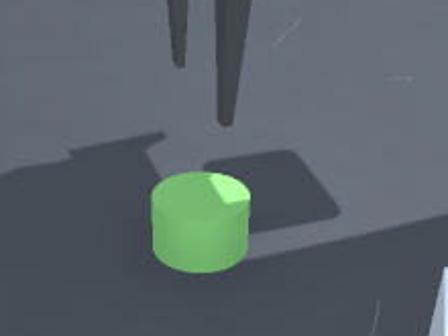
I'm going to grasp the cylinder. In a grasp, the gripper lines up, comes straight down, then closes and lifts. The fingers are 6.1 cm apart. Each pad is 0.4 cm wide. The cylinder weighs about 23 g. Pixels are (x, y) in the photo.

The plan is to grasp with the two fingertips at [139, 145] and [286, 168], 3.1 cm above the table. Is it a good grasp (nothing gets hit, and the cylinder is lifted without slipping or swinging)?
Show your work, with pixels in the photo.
Way in: clear.
Between the pads: nothing. They close 0.8 cm short of it.
Answer: No
